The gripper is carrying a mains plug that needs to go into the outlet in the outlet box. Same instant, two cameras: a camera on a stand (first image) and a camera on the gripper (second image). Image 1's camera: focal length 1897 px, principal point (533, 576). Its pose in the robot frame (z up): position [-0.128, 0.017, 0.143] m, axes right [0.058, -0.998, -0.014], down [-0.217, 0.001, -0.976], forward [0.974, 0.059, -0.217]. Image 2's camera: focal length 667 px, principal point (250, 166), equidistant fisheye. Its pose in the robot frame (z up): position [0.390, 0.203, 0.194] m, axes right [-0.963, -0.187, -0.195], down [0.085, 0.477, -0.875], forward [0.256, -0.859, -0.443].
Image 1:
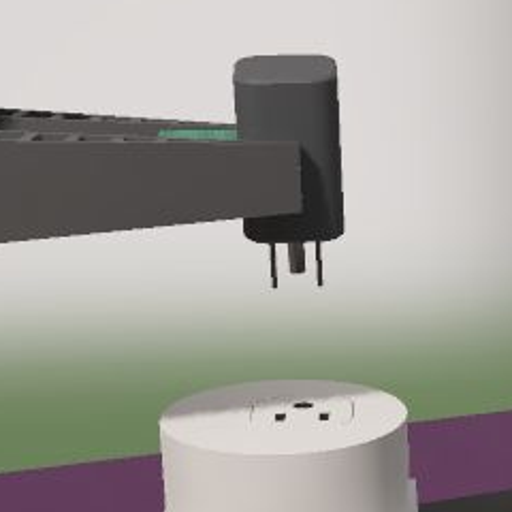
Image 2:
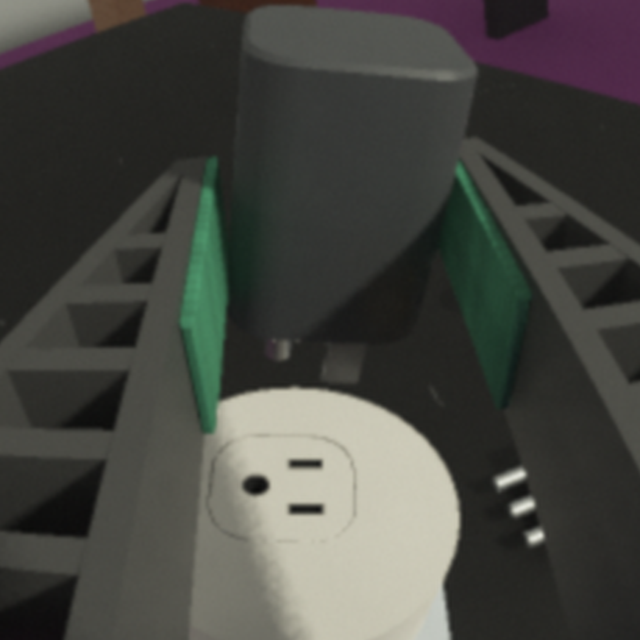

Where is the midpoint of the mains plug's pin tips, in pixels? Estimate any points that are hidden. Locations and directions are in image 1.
(297, 278)
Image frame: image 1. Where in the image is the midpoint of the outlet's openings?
(302, 411)
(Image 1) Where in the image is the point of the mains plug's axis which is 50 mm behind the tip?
(287, 103)
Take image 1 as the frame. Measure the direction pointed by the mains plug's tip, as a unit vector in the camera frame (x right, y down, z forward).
[0.00, 0.89, 0.46]
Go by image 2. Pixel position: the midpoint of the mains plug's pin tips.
(308, 354)
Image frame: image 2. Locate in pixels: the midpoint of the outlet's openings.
(282, 485)
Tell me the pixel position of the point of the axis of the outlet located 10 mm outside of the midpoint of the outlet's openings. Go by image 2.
(283, 459)
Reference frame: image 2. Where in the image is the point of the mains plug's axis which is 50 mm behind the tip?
(348, 98)
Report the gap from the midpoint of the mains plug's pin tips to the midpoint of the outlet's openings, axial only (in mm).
41 mm
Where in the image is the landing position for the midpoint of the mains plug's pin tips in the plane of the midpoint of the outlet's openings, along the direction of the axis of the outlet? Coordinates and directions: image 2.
(301, 483)
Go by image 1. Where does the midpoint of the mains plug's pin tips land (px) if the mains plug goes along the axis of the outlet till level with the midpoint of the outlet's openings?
(304, 416)
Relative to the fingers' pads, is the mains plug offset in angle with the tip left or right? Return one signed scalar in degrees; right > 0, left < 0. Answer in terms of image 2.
-9
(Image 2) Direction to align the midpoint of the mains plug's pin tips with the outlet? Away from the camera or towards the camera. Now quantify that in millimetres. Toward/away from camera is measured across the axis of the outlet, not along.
Towards, 1 mm
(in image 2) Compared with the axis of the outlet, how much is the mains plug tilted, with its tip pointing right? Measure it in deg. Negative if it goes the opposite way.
-5
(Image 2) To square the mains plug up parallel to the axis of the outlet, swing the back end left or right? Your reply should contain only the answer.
Left
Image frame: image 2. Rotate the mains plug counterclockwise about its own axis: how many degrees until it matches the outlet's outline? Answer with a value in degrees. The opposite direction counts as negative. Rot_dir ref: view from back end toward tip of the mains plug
-2
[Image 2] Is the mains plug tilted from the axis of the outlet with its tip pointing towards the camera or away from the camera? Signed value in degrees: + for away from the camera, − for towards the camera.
0
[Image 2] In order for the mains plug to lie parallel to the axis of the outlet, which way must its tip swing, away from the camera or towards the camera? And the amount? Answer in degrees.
0°
